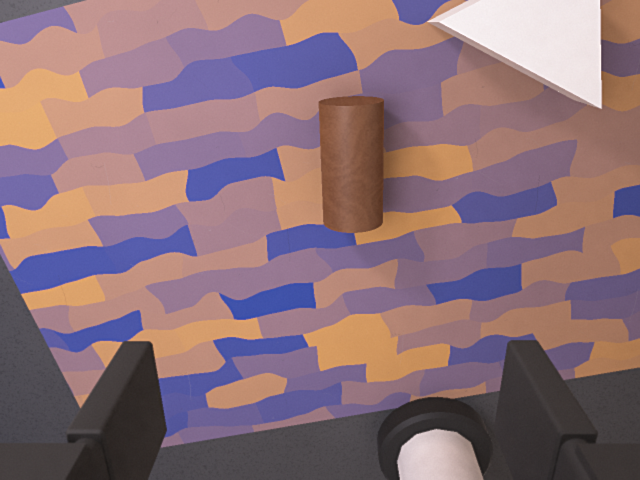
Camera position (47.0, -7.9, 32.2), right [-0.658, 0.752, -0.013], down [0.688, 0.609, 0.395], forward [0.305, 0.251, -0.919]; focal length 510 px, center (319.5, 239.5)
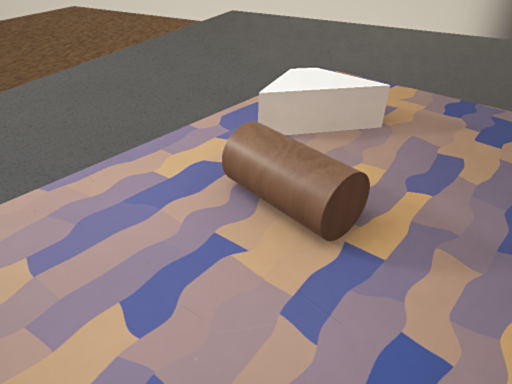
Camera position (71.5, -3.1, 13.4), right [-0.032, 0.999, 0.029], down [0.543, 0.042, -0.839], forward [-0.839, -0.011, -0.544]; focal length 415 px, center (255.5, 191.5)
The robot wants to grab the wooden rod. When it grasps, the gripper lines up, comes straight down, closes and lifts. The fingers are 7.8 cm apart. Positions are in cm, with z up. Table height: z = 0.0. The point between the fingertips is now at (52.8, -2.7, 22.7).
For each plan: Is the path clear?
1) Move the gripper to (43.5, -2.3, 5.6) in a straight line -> Yes.
